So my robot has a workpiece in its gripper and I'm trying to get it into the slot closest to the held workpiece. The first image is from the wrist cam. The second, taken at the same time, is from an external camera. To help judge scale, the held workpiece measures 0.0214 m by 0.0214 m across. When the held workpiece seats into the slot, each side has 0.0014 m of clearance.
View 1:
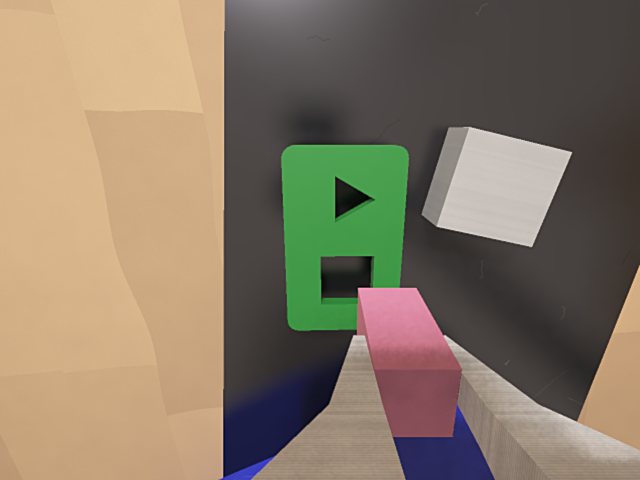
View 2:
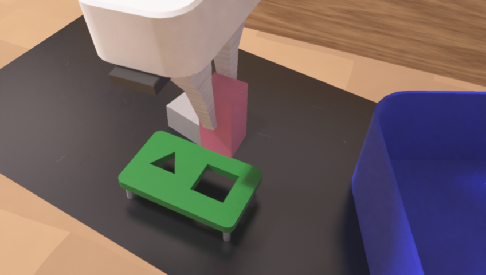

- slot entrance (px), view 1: (347, 280)
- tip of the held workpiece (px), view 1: (385, 313)
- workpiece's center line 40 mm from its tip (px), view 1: (410, 389)
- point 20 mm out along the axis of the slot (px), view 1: (351, 301)
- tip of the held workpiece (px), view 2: (223, 141)
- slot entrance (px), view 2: (215, 182)
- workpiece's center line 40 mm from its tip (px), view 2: (222, 95)
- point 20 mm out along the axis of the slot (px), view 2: (214, 163)
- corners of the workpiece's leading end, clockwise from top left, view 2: (216, 124), (246, 135), (231, 158), (200, 146)
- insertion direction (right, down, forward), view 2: [-0.04, 0.68, 0.73]
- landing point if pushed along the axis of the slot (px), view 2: (223, 170)
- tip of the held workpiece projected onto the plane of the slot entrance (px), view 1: (373, 280)

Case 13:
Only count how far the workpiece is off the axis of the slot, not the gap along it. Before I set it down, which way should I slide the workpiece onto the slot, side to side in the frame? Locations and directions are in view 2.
Left

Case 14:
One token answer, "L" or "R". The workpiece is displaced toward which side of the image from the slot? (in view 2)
R

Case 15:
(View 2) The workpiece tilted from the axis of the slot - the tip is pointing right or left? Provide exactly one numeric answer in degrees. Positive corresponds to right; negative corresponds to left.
1.0

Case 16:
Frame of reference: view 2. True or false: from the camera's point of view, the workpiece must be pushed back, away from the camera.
False

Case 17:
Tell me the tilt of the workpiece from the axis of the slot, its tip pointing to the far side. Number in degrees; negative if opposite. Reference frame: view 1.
0.7

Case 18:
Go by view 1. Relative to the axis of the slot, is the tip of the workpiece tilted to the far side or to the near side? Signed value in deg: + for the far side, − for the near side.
0.7
